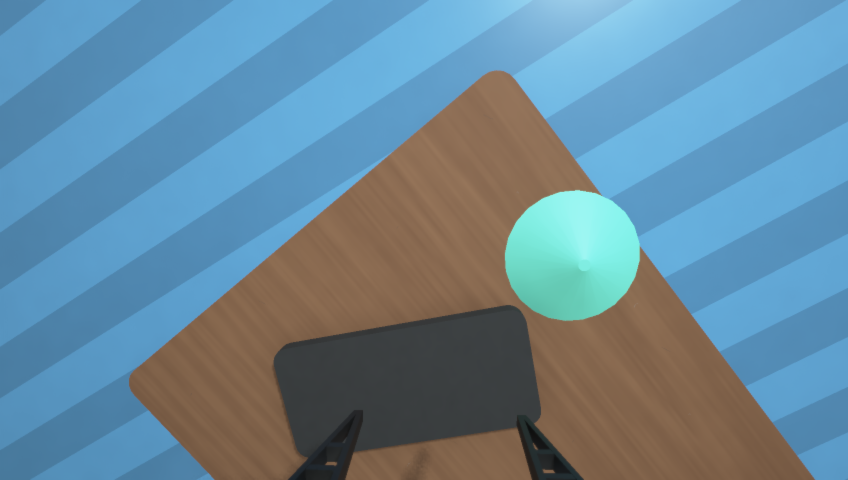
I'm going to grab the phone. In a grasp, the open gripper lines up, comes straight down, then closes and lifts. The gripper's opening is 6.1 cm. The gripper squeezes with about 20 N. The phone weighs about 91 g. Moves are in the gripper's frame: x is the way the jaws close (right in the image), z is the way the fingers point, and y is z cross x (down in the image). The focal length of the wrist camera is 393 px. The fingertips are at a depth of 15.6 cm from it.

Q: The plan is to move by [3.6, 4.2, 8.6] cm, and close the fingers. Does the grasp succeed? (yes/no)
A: no

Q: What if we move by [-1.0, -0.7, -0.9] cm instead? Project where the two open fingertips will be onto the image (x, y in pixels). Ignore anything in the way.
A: [331, 411] and [495, 416]

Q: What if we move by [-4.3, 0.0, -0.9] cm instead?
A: [248, 425] and [407, 430]
